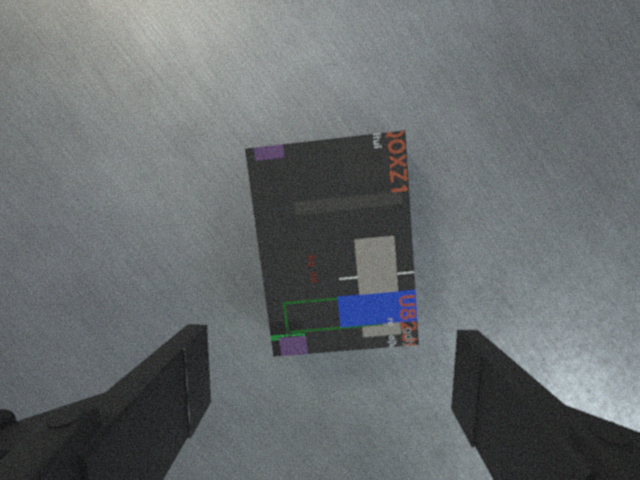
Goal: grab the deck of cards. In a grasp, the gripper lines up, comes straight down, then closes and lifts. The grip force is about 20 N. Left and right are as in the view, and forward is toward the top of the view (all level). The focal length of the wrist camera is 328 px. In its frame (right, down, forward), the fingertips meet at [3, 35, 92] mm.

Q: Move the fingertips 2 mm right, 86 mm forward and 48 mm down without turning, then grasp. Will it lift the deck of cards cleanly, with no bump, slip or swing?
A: No

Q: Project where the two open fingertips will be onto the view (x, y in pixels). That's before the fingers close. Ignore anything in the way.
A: [248, 91] and [426, 91]

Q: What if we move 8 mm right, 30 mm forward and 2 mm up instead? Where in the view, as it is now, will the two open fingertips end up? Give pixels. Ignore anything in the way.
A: [230, 260] and [495, 264]

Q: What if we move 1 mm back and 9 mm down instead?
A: [219, 352] and [442, 357]

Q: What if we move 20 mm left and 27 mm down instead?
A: [182, 324] and [370, 328]
